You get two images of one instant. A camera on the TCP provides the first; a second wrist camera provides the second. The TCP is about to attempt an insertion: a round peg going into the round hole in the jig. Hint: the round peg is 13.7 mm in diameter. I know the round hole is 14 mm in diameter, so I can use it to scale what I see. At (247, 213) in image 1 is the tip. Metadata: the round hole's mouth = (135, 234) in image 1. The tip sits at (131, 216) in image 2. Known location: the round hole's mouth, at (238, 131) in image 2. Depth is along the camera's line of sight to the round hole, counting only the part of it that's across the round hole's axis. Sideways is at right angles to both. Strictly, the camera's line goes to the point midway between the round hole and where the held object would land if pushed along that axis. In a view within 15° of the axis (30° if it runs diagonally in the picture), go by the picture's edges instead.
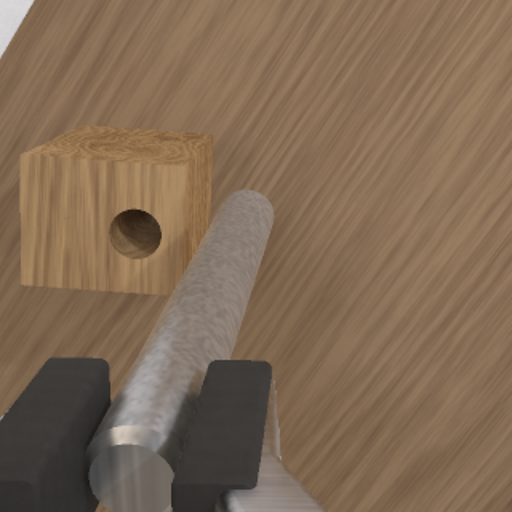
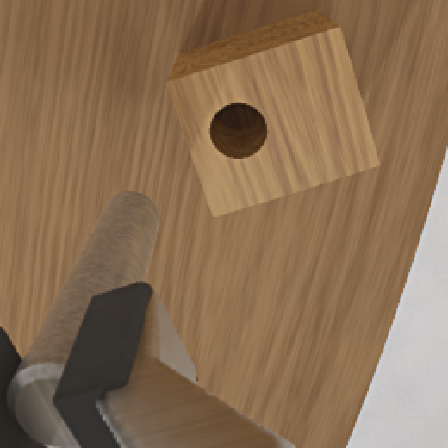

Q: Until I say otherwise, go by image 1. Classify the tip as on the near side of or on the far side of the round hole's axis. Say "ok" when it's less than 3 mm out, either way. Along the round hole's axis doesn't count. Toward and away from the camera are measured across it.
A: Near side
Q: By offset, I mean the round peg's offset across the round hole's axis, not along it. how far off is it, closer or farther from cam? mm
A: closer, 23 mm
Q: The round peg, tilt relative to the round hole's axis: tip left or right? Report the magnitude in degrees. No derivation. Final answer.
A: 0.6 deg right
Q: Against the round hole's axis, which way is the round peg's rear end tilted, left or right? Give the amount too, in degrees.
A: 0.6 deg left
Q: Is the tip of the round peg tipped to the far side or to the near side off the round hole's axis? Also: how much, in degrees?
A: 5.2 deg to the near side
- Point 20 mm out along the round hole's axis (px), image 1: (111, 263)
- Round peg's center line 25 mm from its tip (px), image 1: (228, 257)
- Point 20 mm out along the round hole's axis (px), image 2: (239, 155)
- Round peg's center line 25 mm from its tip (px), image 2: (117, 252)
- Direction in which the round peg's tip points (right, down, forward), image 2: [-0.01, -0.08, 1.00]
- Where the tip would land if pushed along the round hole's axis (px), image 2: (135, 205)
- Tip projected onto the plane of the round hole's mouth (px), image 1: (251, 204)
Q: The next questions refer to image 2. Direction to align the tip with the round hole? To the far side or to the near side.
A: Near side
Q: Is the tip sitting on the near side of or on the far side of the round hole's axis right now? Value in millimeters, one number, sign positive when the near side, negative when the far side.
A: -24
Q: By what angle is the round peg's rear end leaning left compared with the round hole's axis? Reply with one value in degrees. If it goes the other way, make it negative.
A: -0.4
